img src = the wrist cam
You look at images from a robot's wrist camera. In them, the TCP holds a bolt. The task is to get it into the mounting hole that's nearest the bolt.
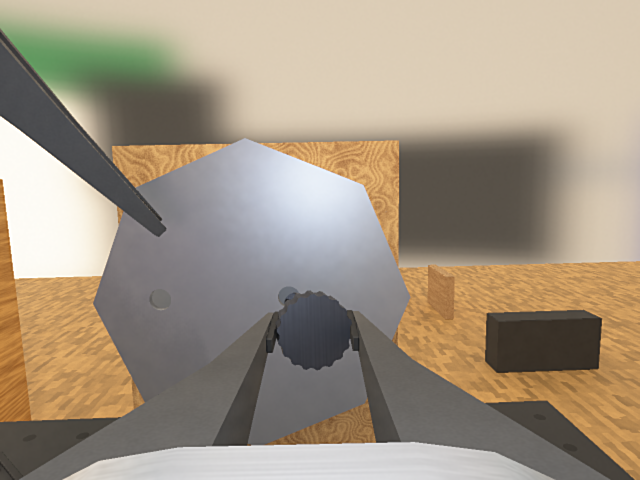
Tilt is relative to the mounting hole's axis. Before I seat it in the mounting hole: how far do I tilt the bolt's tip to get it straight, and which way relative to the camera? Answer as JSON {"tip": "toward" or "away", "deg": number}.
{"tip": "toward", "deg": 8}
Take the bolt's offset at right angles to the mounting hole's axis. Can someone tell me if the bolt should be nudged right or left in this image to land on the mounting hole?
It should be nudged left.
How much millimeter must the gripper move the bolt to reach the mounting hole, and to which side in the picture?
4 mm to the left
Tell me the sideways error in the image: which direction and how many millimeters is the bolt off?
Right, 4 mm
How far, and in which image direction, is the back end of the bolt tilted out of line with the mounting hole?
8° to the right
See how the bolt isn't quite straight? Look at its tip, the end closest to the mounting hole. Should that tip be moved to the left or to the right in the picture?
Right
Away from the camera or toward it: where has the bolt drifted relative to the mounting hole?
Toward it
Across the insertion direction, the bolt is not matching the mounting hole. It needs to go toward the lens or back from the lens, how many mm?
Back from the lens, 5 mm.
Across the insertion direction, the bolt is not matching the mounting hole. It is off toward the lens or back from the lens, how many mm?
Toward the lens, 5 mm.
